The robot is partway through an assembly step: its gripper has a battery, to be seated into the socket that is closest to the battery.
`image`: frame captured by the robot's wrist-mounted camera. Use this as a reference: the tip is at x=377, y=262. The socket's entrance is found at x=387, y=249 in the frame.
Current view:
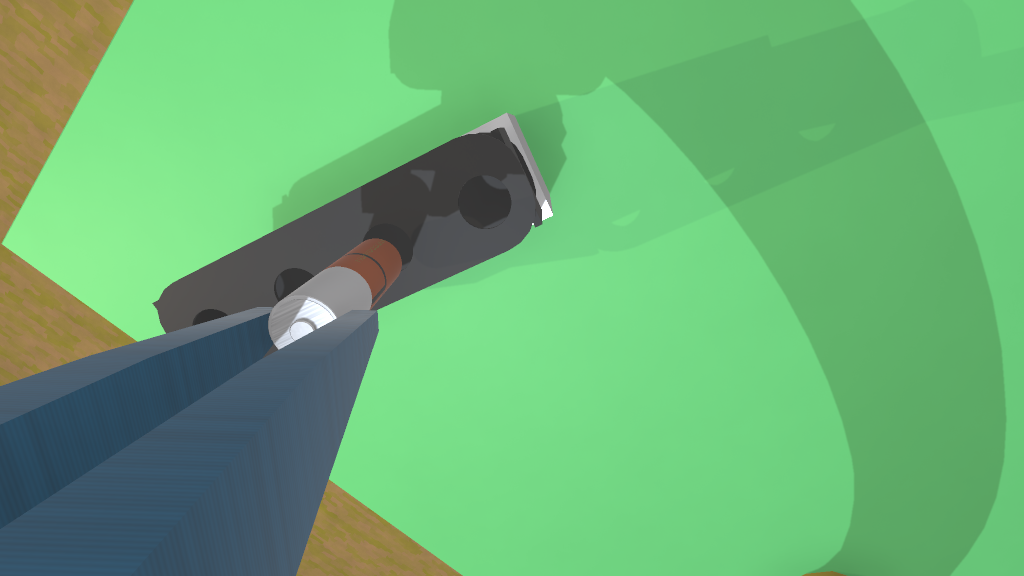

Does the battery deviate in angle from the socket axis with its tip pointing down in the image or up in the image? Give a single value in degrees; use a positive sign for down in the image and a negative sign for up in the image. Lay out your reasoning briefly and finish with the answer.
Tip at x=377, y=262
50 mm back along its center line: x=327, y=309
If it were straight, that would be at x=320, y=310
The difference has a component of 1.6 px up in the image
At about 3.4 px/mm, that's 1.6 / 3.4 = 0.5 mm
Its tail end leans asin(0.5 / 50) = 1° that way, so its tip points down in the image
=> +1
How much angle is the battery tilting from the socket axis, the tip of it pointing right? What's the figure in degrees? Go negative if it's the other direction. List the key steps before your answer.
Tip at x=377, y=262
50 mm back along its center line: x=327, y=309
If it were straight, that would be at x=320, y=310
The difference has a component of 6.6 px right
At about 3.54 px/mm, that's 6.6 / 3.54 = 1.9 mm
Its tail end leans asin(1.9 / 50) = 2° that way, so its tip points left
=> -2
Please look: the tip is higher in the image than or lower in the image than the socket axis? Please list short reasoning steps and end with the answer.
Tip at x=377, y=262, socket at x=387, y=249
Gap along the axis ≈ 9.3 mm
Pushed straight in, it lands at x=385, y=255
Its miss has a component of 6.7 px down in the image
Scale that way ≈ 2.48 px/mm
Offset = 6.7 / 2.48 = 2.7 mm
=> lower
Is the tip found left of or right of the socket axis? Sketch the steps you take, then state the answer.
Tip at x=377, y=262, socket at x=387, y=249
Gap along the axis ≈ 9.3 mm
Pushed straight in, it lands at x=385, y=255
Its miss has a component of 2.9 px left
Scale that way ≈ 2.51 px/mm
Offset = 2.9 / 2.51 = 1.2 mm
=> left
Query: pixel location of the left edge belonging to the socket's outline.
x=362, y=248
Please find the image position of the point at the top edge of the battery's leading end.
x=375, y=238
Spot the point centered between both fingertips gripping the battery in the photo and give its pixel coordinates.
x=321, y=317
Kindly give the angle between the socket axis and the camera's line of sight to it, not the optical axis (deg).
22 degrees
